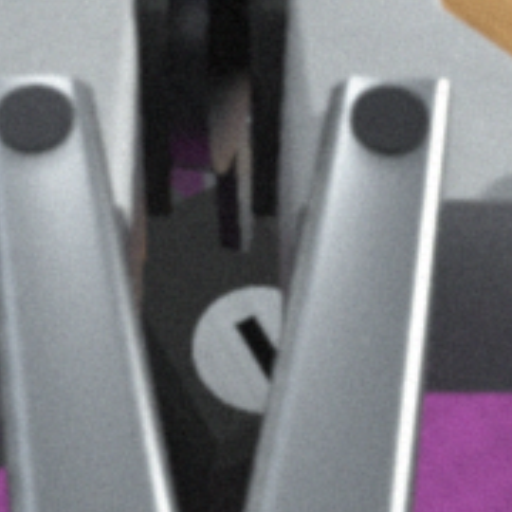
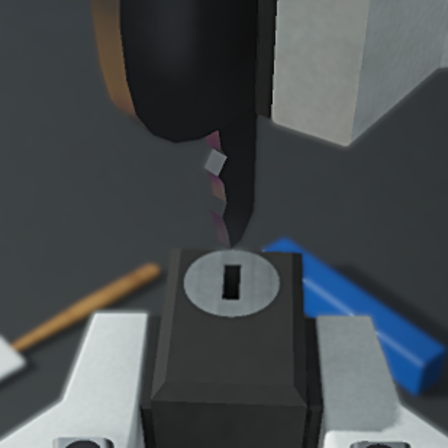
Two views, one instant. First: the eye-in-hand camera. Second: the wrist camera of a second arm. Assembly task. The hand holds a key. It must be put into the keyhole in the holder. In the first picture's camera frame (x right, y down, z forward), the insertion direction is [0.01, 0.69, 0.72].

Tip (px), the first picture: (239, 241)
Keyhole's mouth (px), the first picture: (261, 348)
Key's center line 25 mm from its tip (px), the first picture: (227, 36)
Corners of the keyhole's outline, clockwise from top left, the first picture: (233, 324), (254, 314), (290, 372), (268, 383)
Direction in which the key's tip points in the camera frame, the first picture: [0.06, 0.75, 0.66]
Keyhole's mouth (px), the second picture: (231, 282)
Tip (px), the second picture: (229, 240)
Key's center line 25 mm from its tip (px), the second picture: (229, 43)
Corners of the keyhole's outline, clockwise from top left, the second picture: (224, 264), (241, 265), (239, 300), (221, 299)
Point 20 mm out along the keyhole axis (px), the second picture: (232, 149)
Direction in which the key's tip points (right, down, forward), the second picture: [0.02, 0.58, 0.82]
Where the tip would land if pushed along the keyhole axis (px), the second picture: (229, 307)
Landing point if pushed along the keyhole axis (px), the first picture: (237, 307)
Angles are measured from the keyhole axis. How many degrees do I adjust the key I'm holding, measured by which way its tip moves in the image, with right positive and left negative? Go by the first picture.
-2.9°
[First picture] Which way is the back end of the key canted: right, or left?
It's canted left.
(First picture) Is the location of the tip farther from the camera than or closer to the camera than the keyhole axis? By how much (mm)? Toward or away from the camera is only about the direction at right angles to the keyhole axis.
Farther, 3.9 mm
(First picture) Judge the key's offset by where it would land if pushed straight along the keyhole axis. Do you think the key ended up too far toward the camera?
No
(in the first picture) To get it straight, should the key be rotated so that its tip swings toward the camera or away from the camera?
Away from the camera
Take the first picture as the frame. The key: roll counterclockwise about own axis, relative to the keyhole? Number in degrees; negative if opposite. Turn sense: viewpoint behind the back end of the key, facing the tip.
-39.0
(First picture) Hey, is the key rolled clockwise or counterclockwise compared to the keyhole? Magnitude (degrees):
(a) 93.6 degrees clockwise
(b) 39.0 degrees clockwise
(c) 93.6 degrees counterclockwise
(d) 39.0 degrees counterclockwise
b
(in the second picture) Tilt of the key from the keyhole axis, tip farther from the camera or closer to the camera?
Farther
